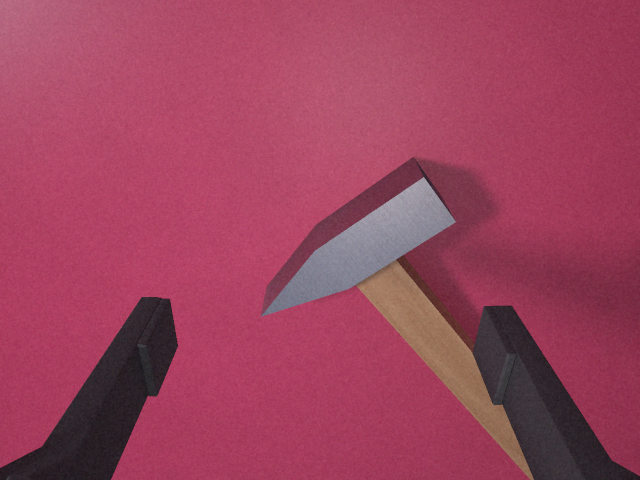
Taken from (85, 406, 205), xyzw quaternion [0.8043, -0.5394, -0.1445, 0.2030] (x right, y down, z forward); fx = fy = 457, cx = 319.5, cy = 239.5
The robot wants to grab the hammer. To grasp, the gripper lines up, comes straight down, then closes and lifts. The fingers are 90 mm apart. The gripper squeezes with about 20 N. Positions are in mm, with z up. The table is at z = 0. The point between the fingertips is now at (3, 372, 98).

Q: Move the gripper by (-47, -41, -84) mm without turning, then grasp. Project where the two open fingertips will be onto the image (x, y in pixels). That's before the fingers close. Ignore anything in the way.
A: (278, 309) and (452, 313)

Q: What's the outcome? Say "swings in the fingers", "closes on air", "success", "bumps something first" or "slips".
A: bumps something first

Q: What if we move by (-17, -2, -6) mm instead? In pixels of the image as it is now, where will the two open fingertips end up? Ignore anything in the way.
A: (173, 349) and (449, 356)
